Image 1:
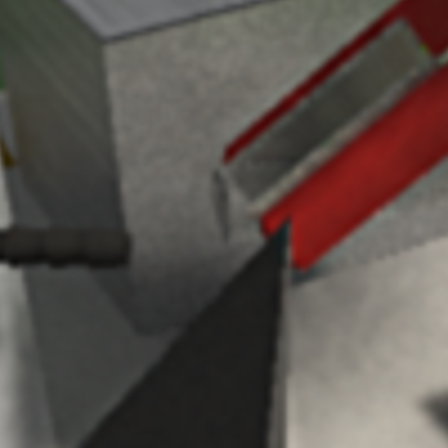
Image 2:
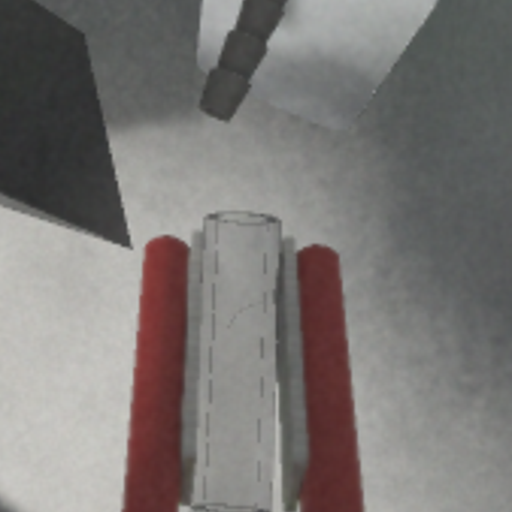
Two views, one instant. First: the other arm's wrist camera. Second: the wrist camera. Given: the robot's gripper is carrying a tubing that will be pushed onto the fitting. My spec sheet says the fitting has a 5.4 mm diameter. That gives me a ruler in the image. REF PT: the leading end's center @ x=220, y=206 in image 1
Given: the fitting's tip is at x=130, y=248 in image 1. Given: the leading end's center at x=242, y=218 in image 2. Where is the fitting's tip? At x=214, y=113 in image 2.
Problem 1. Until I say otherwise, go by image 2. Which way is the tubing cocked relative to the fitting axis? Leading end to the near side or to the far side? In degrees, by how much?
0°
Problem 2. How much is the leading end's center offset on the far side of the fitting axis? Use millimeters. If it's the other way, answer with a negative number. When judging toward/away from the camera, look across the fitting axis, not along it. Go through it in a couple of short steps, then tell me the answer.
Image 2: leading end at x=242, y=218, fitting at x=214, y=113
Image 1: leading end at x=220, y=206, fitting at x=130, y=248
Let g be the gap along the axis, d the offset away from image 2's camera, and s the offset to the right in image 2
s ≈ 8.1 mm
In image 2 it looks 9.7 mm out along the axis: 0.97 g + 0.26 d - 0.01 s = 9.7
In image 1 it looks -5.5 mm across the axis (down is positive): 0.85 d - 0.53 s = -5.5
Solving: g = 10.5 mm, d = -1.4 mm
Answer: -1.4
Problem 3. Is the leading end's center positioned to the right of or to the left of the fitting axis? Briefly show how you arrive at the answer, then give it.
Leading end at x=242, y=218, fitting at x=214, y=113
Gap along the axis ≈ 10.5 mm
Pushed straight on, it lands at x=278, y=138
Its miss has a component of 68.6 px right
Scale that way ≈ 8.49 px/mm
Offset = 68.6 / 8.49 = 8.1 mm
Answer: right
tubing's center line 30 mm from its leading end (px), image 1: x=442, y=167
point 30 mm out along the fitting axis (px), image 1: x=373, y=253
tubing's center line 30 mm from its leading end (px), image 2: x=231, y=490
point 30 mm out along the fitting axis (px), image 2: x=107, y=344
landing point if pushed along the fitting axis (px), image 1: x=138, y=205
